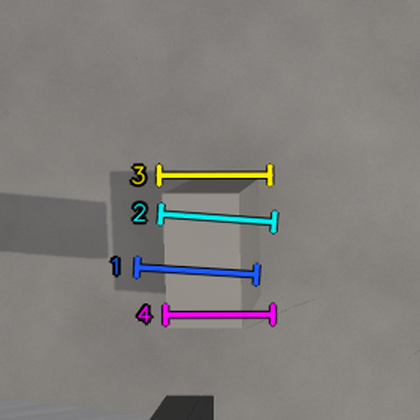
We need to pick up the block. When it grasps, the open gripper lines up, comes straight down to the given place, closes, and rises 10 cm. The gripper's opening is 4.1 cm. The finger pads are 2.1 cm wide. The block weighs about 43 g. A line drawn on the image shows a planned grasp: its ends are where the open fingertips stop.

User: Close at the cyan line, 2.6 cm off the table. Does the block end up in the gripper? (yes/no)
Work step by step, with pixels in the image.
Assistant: Open fingertips: (160, 214) and (274, 222)
Way in: clear.
The fingers overlap it by 1.2 cm from their tips.
Width at the pads: 2.6 cm
Once gripped, the pads press on it head-on.
Weight: about 43 g
Center of mass: (215, 248), 1.4 cm horizontally from the middle of where it's gripped
The pads can hold that.
Answer: yes
